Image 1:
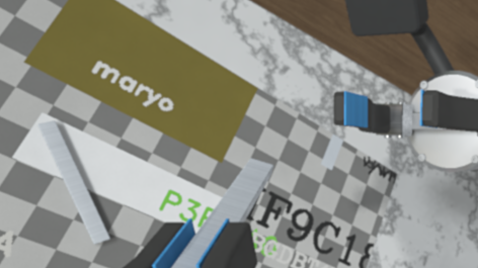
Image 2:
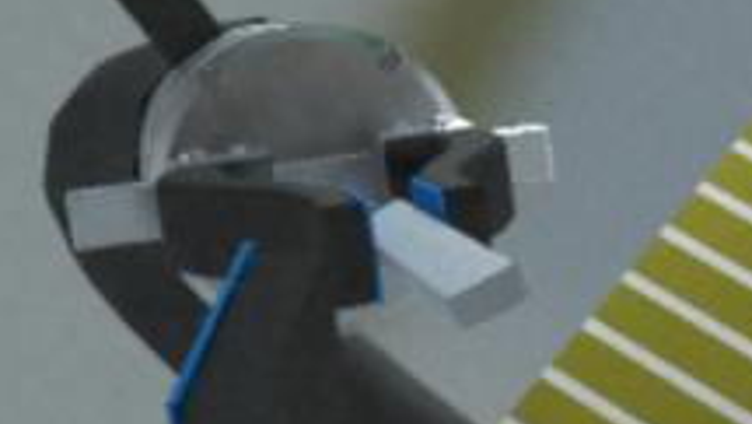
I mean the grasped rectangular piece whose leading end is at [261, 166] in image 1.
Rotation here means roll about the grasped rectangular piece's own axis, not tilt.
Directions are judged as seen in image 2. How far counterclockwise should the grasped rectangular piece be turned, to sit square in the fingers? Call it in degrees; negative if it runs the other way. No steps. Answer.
-19

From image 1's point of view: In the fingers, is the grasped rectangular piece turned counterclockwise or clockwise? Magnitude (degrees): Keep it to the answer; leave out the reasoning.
Clockwise, 19°
